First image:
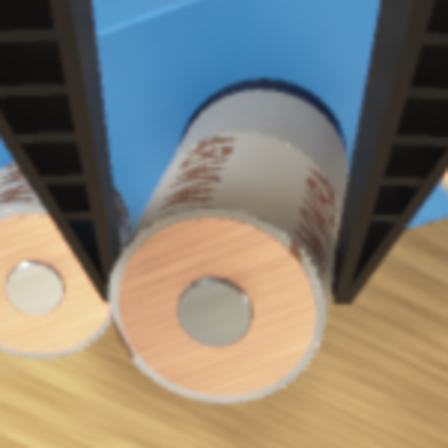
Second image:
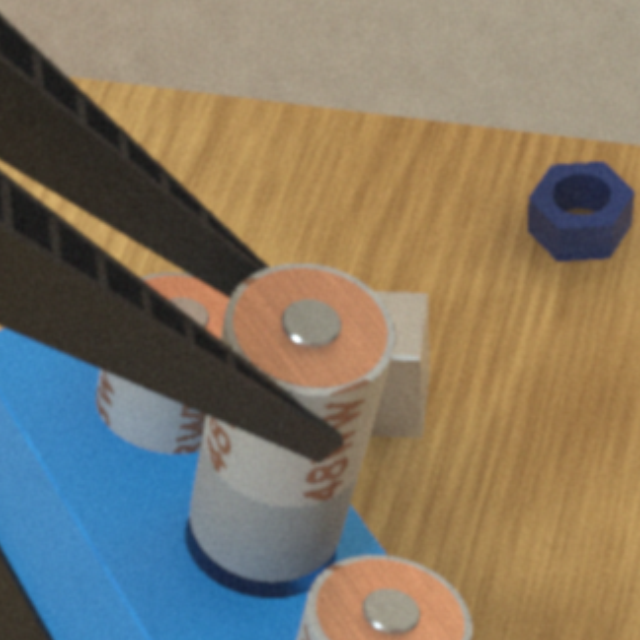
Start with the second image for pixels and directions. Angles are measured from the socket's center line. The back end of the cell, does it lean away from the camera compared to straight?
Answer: No
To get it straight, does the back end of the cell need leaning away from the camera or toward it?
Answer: Away from the camera
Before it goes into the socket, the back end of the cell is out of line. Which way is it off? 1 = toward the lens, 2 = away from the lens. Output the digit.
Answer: 1
